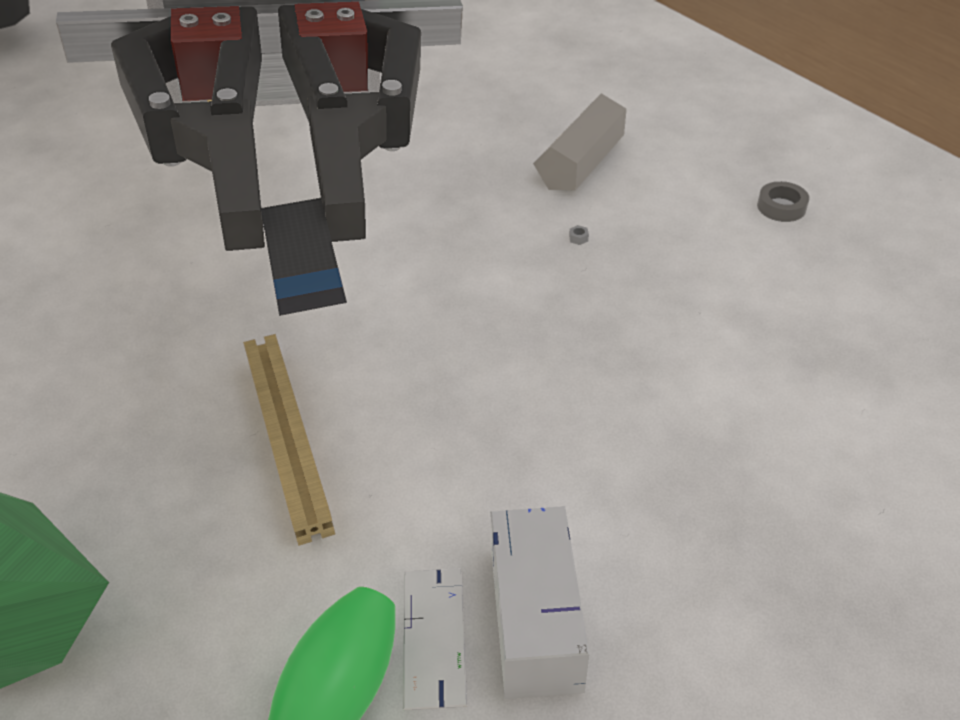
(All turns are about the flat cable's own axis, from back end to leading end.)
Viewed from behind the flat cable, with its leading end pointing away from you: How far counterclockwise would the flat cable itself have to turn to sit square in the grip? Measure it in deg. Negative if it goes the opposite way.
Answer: 5
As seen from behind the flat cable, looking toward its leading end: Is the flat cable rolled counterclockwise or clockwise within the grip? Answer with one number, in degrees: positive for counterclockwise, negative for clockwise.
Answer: -5
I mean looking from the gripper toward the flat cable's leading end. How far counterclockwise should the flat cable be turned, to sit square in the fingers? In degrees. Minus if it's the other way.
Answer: 5
